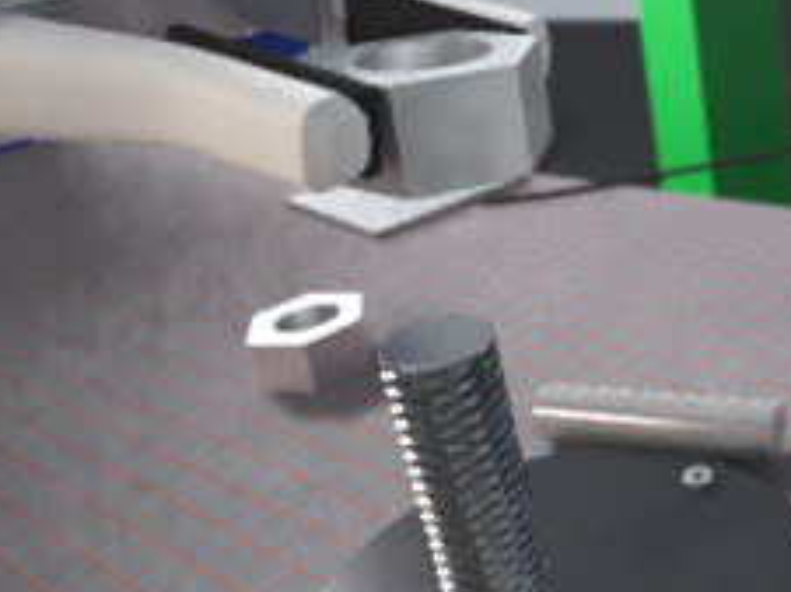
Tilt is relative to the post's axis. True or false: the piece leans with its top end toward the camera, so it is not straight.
True

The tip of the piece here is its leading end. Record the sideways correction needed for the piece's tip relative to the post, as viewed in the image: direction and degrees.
Right, 2.6°

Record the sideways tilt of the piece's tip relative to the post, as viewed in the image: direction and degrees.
Left, 2.6°

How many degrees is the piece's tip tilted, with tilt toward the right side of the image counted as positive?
-2.6°

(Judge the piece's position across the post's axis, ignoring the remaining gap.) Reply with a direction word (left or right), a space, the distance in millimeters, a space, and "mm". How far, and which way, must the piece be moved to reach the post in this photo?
left 6.3 mm

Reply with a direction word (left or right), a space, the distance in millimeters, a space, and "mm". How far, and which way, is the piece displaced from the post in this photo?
right 6.3 mm

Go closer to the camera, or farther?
Closer.

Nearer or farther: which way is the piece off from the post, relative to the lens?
Farther

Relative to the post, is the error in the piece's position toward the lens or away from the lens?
Away from the lens
